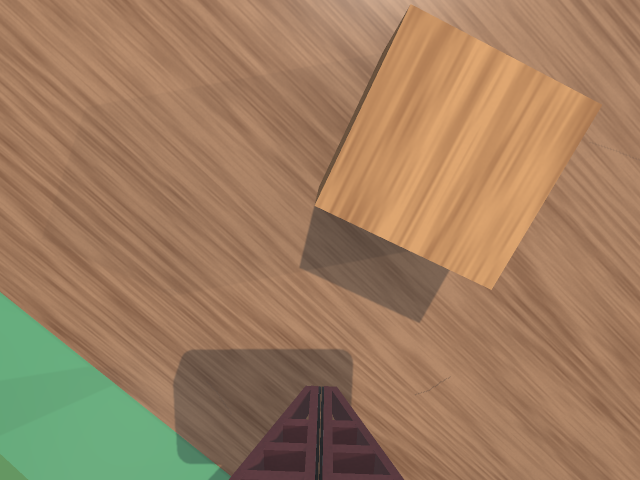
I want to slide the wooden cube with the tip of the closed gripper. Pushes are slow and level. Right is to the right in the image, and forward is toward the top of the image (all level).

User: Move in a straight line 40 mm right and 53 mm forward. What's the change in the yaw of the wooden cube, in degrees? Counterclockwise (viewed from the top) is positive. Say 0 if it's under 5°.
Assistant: 27

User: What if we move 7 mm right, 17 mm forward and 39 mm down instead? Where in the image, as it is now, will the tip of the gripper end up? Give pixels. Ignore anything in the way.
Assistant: [341, 292]

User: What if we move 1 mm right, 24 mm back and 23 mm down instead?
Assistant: [324, 420]
